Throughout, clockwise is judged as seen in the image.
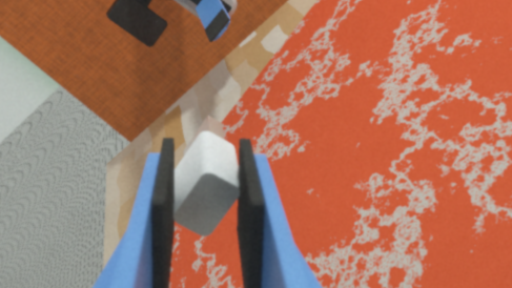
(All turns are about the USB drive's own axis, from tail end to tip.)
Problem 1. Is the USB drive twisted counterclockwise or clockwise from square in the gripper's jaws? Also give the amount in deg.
Clockwise, 32 degrees
